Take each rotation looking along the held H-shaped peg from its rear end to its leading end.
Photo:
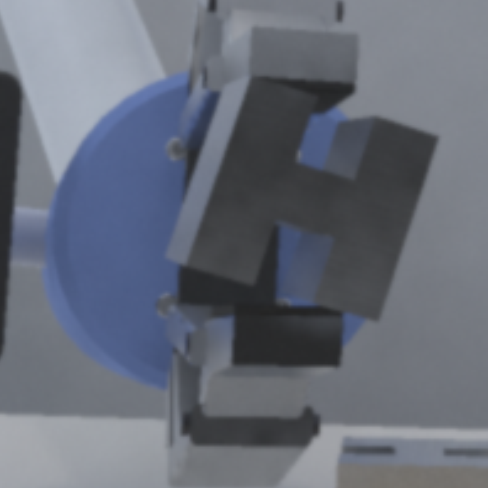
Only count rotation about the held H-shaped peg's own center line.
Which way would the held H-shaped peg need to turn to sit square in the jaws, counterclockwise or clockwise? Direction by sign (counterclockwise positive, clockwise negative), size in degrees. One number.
-15
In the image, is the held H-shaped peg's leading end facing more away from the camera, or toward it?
toward
